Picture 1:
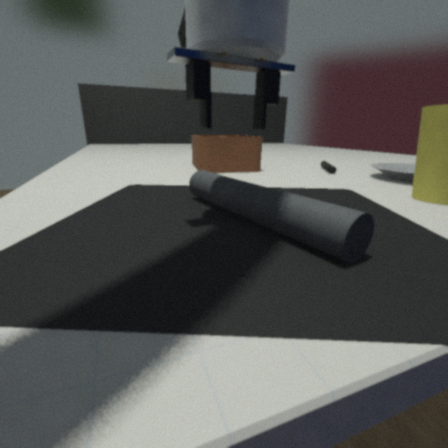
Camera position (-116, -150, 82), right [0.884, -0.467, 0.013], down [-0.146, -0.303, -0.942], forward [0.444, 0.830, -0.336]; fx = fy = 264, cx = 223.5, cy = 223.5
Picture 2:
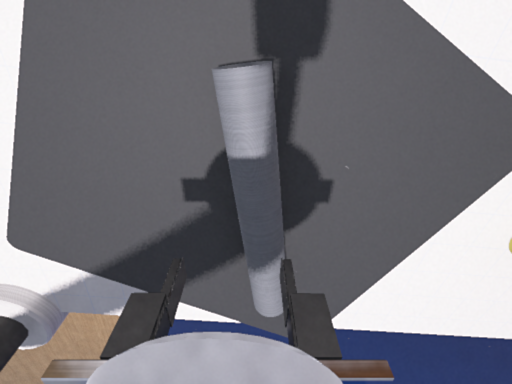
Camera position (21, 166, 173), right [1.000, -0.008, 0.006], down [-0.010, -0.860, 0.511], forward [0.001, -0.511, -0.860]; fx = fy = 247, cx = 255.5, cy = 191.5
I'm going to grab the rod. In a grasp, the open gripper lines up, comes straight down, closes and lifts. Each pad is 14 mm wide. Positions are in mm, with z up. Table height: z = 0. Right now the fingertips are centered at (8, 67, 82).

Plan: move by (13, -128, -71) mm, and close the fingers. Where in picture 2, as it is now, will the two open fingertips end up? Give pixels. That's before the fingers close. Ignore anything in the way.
(233, 301) and (281, 301)

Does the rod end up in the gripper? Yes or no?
No

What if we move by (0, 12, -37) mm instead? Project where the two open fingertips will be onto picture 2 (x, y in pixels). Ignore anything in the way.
(196, 206) and (275, 207)

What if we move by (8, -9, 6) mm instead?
(201, 288) and (296, 289)

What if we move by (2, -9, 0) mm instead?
(191, 278) and (282, 279)

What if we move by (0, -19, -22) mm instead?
(198, 260) and (275, 261)

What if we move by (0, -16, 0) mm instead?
(189, 286) and (279, 287)

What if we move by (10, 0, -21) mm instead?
(211, 239) and (294, 239)

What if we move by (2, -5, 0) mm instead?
(191, 273) and (284, 273)

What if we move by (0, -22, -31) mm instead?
(201, 254) and (274, 254)
